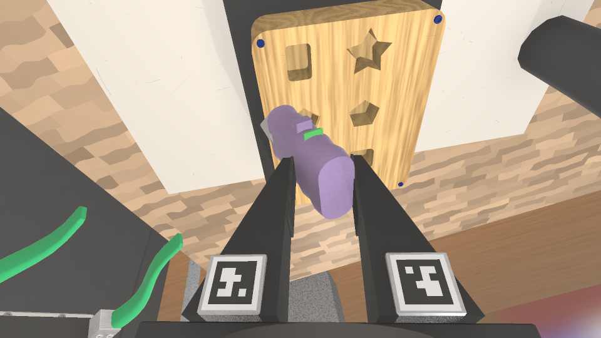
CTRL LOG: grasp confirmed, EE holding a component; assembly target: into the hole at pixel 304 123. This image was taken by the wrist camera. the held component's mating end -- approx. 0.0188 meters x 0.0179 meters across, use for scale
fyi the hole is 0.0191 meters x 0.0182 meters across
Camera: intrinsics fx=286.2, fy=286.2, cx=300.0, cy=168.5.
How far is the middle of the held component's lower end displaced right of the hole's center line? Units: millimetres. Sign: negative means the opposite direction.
-17

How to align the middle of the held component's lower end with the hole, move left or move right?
Right

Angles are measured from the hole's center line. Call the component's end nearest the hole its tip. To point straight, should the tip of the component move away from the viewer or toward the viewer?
toward

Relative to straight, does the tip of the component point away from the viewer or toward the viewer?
away

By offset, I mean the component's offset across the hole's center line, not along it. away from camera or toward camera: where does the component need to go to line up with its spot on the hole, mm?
away from camera, 15 mm

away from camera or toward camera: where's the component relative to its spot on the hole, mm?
toward camera, 15 mm

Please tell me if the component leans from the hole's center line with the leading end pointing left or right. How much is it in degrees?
Left, 17.9°

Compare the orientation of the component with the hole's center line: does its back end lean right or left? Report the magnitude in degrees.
Right, 17.9°
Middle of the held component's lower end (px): x=275, y=123
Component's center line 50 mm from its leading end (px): x=315, y=166
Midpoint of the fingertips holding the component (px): x=322, y=166
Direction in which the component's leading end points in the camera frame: [-0.41, -0.49, 0.77]
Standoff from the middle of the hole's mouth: 17 mm
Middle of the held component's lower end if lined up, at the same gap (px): x=308, y=138
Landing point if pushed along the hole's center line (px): x=273, y=108
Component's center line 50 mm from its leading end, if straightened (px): x=283, y=186
